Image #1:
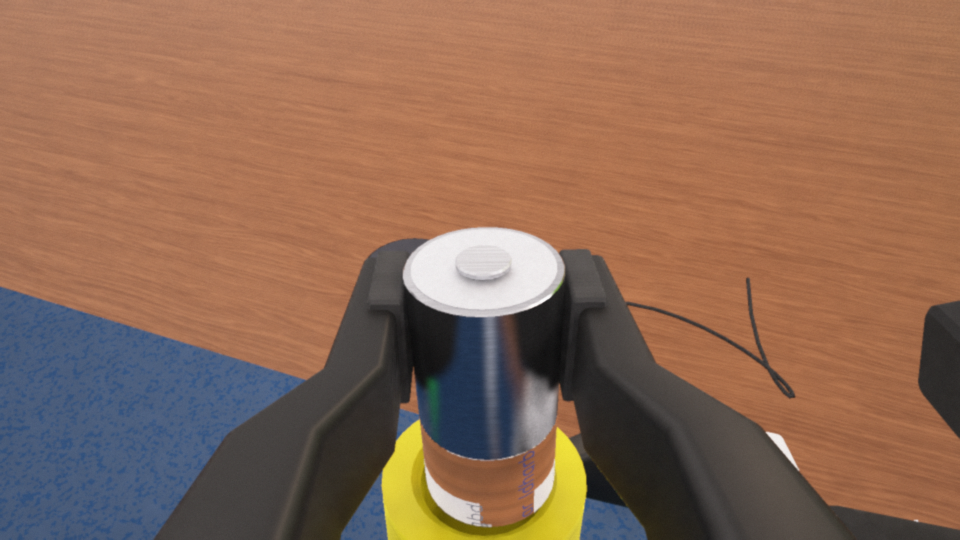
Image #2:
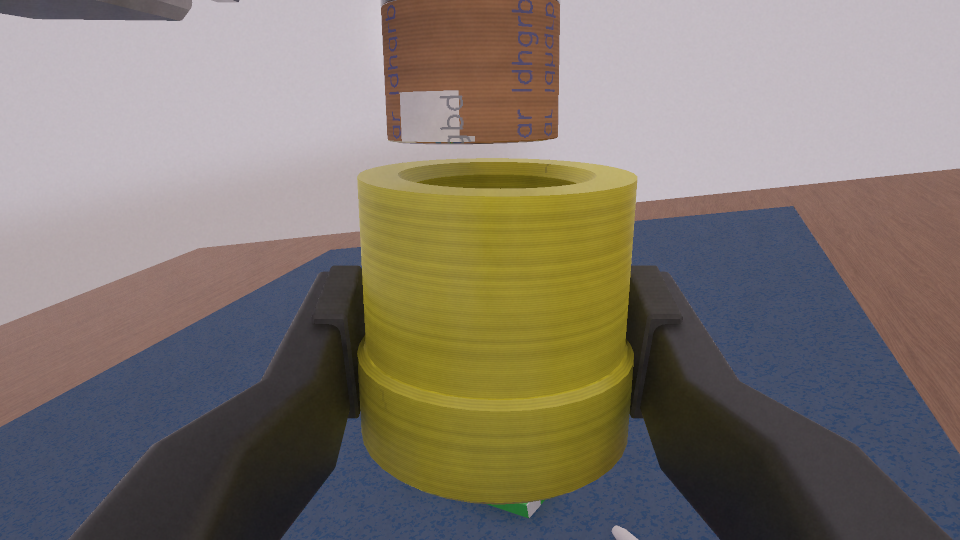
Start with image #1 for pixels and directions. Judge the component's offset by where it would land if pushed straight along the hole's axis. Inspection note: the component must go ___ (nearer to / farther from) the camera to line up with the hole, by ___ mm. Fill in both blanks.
Farther from, 3.7 mm

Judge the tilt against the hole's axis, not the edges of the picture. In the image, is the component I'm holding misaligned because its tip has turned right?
Yes

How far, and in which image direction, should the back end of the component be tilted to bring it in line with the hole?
2° to the right

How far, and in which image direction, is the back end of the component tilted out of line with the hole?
2° to the left

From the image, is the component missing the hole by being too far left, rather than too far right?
No

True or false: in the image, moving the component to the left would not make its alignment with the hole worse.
True

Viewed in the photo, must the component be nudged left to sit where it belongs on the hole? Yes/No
Yes
